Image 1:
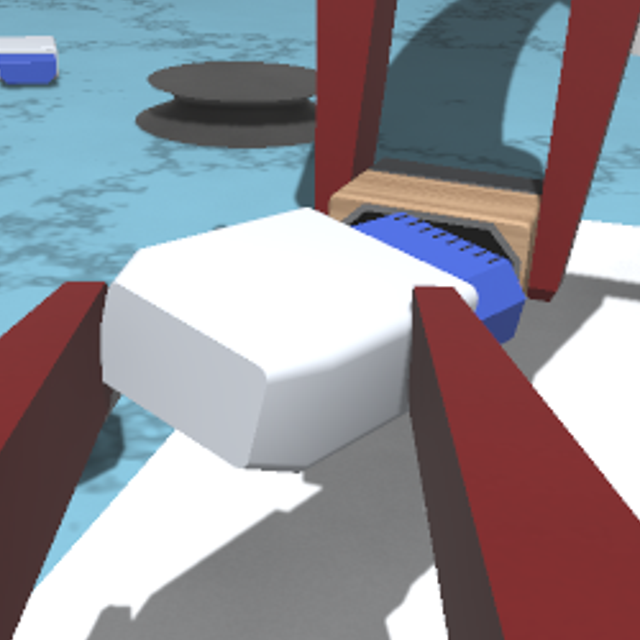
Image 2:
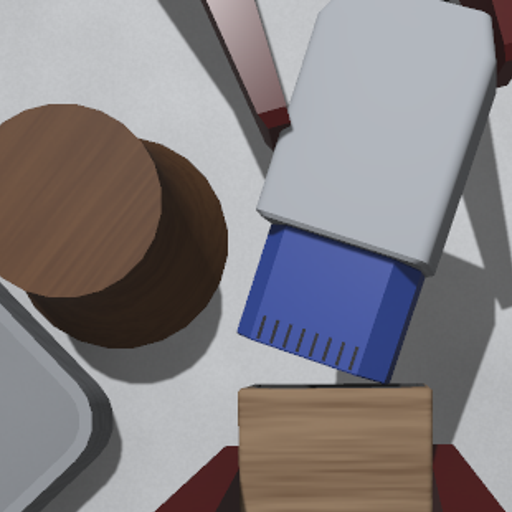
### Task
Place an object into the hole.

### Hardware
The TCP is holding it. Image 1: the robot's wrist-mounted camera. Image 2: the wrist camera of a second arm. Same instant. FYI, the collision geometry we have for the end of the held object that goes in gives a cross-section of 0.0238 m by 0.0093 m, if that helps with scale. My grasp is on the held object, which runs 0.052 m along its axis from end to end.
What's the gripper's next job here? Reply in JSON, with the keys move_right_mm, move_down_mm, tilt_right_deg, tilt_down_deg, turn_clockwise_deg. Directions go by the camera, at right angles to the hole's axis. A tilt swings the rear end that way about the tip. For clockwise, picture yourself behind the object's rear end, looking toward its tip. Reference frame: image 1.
{"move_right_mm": -3.9, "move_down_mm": -0.2, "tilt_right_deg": 19, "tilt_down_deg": 2, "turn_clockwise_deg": -10}
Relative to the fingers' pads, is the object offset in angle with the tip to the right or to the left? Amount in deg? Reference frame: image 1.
Right, 35°
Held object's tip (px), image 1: (445, 267)
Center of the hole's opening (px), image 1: (422, 255)
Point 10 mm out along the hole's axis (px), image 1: (407, 275)
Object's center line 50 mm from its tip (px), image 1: (192, 366)
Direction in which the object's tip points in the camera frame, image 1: [0.59, -0.15, 0.80]
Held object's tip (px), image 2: (310, 358)
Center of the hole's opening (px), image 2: (337, 386)
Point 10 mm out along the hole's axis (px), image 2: (336, 318)
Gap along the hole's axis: 4.1 mm
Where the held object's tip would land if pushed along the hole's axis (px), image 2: (310, 386)
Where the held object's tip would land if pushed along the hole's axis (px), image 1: (451, 259)
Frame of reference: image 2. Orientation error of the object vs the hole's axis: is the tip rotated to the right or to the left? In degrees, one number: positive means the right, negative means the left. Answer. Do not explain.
-19
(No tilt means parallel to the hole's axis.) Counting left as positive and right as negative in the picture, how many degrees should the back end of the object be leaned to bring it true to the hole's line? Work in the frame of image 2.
19°
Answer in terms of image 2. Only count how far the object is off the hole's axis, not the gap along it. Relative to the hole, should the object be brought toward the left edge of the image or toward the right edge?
It should be brought toward the right edge.
